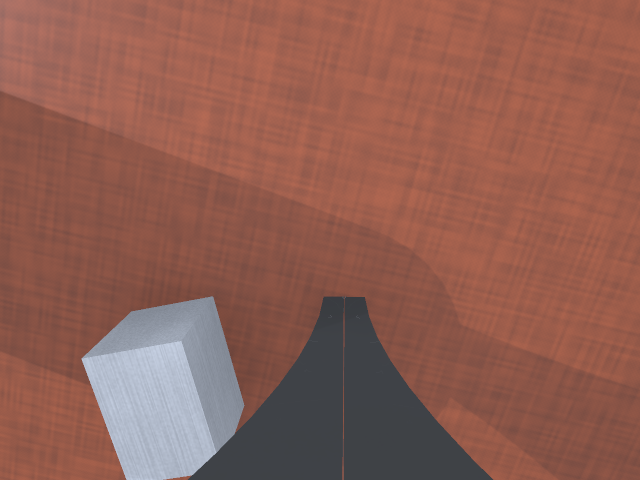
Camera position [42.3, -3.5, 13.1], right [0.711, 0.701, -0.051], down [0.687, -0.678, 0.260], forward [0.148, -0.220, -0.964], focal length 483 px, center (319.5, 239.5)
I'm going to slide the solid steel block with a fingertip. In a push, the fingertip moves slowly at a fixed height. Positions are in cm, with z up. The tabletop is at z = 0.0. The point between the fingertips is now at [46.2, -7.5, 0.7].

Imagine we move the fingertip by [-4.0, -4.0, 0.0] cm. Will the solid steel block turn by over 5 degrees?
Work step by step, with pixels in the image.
The push goes from [344, 316] to [146, 313].
In the image, it goes mostly left.
The center of mass is at [173, 385]. Projected to the push's height, it's at [182, 370].
The push's line passes above the center of mass.
Pushing left, above the center of mass, turns it counterclockwise.
Answer: Yes
